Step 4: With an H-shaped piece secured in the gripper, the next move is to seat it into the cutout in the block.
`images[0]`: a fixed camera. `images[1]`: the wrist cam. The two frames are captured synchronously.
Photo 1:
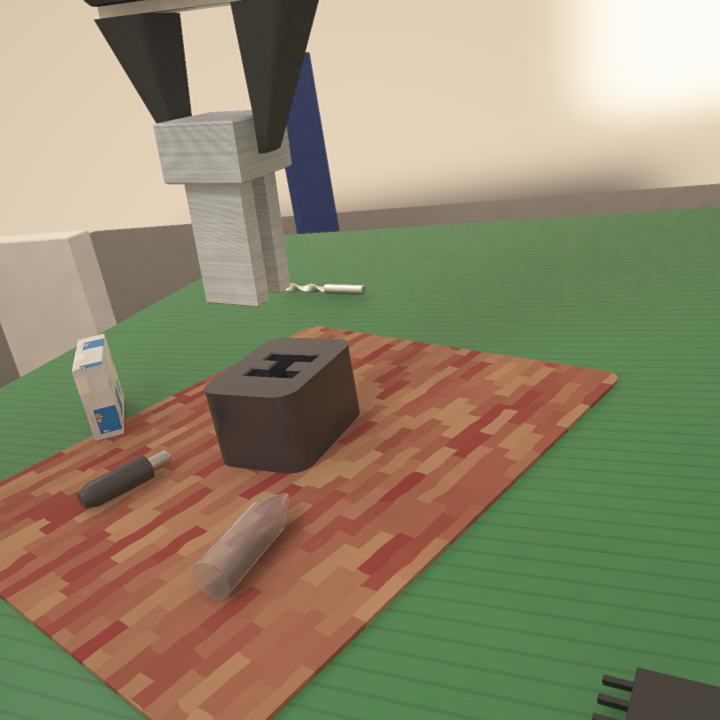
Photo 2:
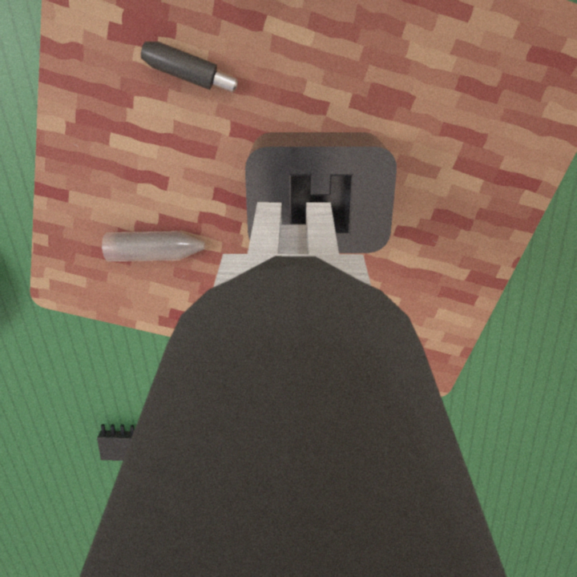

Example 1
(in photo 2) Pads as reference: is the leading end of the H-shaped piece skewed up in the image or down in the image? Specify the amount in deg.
0°

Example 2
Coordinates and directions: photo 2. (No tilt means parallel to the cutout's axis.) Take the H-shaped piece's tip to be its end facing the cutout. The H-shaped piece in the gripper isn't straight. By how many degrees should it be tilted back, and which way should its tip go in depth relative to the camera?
4°, tip away from the camera

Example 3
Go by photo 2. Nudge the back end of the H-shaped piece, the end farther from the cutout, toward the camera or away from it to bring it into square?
Toward the camera

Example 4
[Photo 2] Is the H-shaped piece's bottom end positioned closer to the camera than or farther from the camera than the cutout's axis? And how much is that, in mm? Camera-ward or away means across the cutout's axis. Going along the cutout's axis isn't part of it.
2 mm closer

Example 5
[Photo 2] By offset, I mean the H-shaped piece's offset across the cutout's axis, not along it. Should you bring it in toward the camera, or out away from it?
Out away from it

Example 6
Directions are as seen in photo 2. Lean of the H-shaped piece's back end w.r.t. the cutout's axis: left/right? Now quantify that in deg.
1° left

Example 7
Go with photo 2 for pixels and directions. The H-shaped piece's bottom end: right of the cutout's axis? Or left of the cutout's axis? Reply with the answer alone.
left

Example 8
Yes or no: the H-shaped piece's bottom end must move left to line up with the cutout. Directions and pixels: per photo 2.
no
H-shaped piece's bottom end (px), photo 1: (249, 295)
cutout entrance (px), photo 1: (281, 364)
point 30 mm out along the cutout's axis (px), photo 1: (271, 316)
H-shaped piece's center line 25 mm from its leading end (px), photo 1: (242, 251)
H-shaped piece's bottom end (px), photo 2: (293, 234)
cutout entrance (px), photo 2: (320, 205)
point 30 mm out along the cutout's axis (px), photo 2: (323, 223)
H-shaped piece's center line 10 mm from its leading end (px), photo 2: (293, 244)
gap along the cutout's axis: 48 mm
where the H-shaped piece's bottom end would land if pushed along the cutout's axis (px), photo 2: (293, 204)
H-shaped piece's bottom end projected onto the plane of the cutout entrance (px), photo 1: (267, 375)
